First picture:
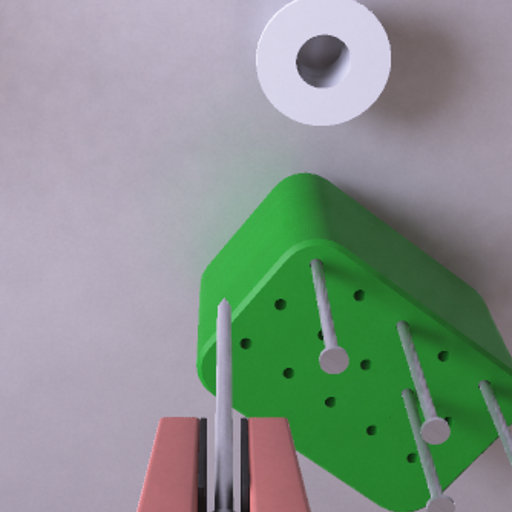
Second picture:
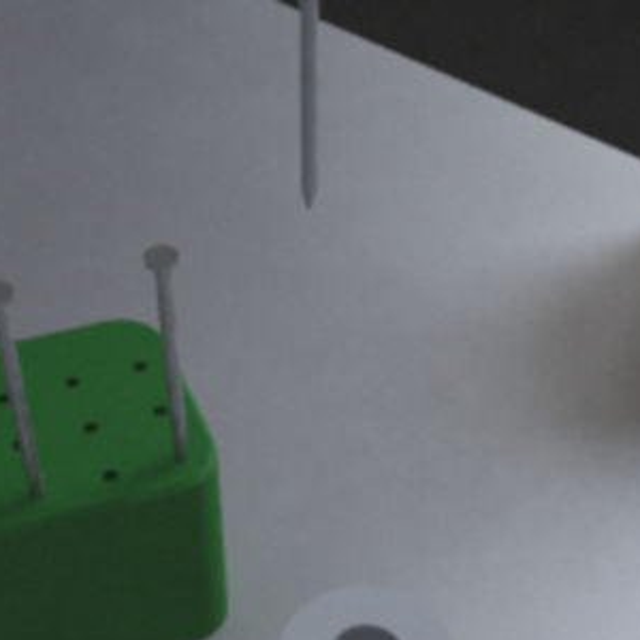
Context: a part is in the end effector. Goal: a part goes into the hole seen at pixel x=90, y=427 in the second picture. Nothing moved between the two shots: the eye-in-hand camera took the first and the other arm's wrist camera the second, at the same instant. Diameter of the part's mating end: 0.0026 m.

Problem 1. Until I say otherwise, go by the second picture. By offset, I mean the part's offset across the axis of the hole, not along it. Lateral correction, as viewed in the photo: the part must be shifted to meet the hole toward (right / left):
Left
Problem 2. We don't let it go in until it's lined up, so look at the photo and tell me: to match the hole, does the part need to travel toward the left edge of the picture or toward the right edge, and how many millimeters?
Toward the left edge, 39.6 mm
